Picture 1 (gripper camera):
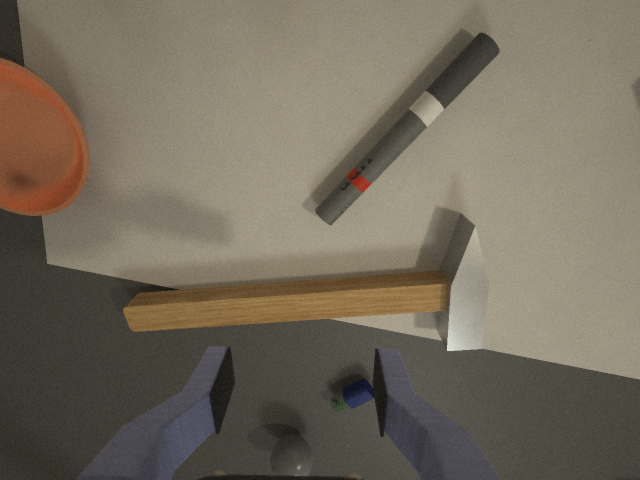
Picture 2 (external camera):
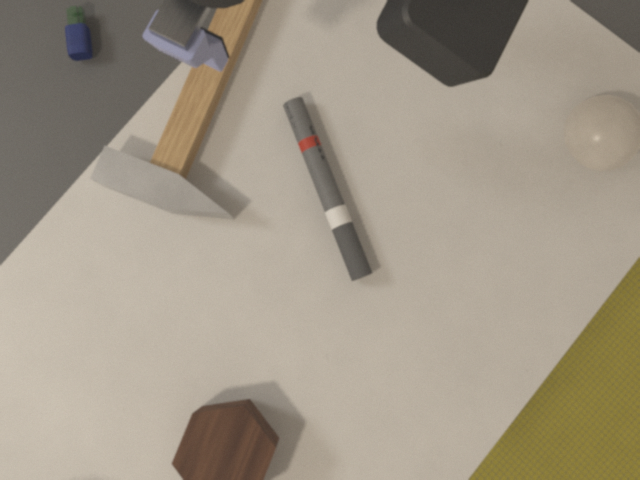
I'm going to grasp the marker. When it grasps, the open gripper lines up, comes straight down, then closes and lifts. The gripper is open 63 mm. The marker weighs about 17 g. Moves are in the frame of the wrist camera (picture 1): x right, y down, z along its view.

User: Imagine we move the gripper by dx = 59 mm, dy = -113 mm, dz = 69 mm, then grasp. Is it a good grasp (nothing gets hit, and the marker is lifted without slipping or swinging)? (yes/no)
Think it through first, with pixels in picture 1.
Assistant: Open fingertips: (349, 152) and (446, 153)
Their height above the table: 4 mm
Way in: clear.
The fingers overlap it by 12 mm from their tips.
Width at the pads: 33 mm
Once gripped, the pads press on it head-on.
Weight: about 17 g
Center of mass: (398, 138), 12 mm horizontally from the middle of where it's gripped
The pads can hold that.
Answer: yes

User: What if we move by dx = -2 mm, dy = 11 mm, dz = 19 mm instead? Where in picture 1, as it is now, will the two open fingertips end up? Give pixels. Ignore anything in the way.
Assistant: (239, 372) and (364, 374)

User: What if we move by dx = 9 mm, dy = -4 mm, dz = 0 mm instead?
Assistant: (253, 356) and (393, 358)

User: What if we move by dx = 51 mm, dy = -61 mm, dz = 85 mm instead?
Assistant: (336, 232) and (426, 233)
